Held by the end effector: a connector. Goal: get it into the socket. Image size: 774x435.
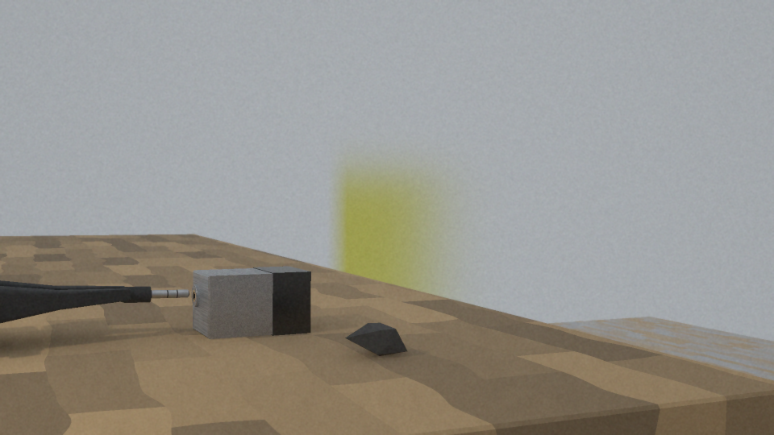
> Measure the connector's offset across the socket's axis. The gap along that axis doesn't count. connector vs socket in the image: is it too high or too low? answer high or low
high

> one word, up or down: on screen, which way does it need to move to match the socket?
down

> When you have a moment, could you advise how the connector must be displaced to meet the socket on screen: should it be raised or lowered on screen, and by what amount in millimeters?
Lowered, 1.9 mm

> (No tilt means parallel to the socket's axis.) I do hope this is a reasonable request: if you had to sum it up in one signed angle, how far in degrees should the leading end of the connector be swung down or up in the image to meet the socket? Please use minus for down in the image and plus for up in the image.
+2°
